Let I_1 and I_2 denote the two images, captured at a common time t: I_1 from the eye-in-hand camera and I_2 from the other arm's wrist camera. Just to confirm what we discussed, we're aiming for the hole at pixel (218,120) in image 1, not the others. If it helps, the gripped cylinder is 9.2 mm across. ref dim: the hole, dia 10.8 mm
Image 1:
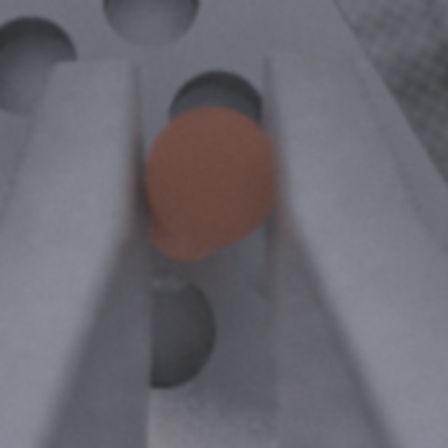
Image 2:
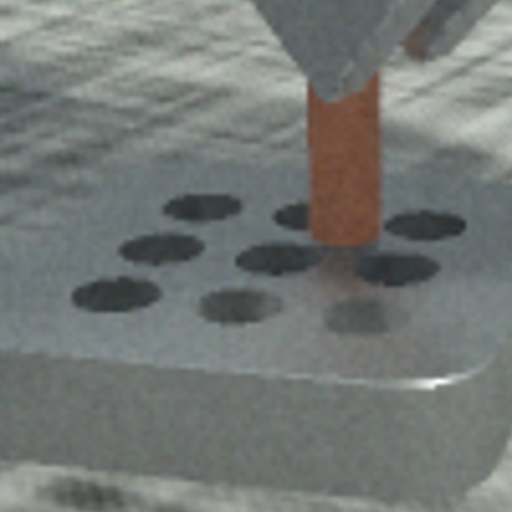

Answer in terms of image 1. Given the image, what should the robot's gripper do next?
Move the gripped cylinder 3.4 mm right and 9.5 mm up in the image. Then guide it straight in.
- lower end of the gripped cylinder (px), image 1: (187, 213)
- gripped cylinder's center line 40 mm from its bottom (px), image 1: (209, 180)
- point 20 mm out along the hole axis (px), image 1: (232, 92)
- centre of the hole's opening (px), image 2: (313, 216)
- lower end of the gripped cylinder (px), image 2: (345, 232)
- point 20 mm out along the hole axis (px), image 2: (311, 70)
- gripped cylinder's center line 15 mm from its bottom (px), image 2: (344, 120)
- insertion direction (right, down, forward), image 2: [-0.01, 0.97, 0.23]
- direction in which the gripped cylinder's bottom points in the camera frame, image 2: [-0.01, 0.97, 0.23]
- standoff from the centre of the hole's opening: 1.2 mm
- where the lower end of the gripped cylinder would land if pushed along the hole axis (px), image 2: (346, 241)
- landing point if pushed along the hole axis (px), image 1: (186, 213)

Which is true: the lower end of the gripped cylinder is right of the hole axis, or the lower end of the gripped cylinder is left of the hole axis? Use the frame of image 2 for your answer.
right

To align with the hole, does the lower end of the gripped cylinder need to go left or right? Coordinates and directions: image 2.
left
